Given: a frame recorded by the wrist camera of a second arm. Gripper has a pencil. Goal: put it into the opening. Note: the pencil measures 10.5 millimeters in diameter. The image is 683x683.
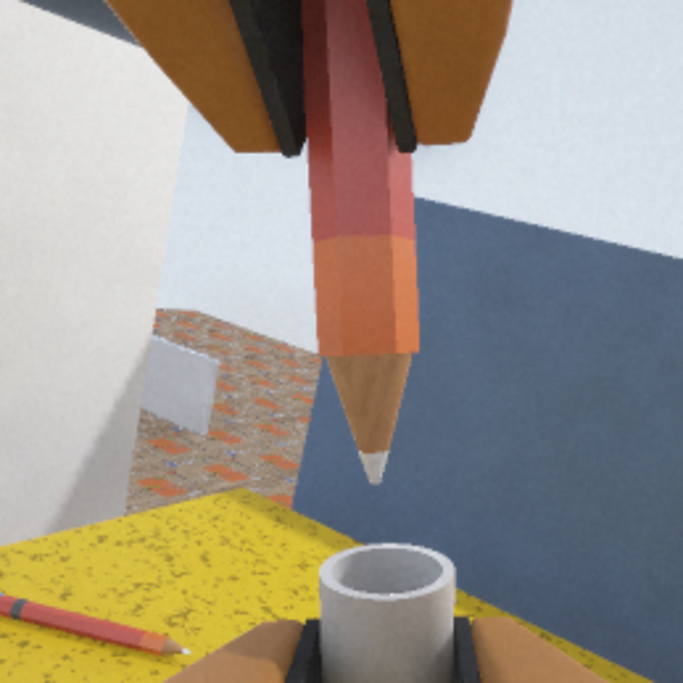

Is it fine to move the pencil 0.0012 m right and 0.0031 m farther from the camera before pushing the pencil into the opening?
Not yet. Swing the pencil's rear end 2° right and 8° closer to the camera, pivoting on its leading end. Then make that move, and push it straight in.
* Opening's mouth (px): (387, 569)
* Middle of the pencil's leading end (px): (375, 482)
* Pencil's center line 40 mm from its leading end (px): (356, 88)
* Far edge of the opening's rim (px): (386, 547)
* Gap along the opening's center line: 0.0112 m
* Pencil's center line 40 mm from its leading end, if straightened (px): (372, 74)
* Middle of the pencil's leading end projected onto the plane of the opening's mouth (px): (375, 581)
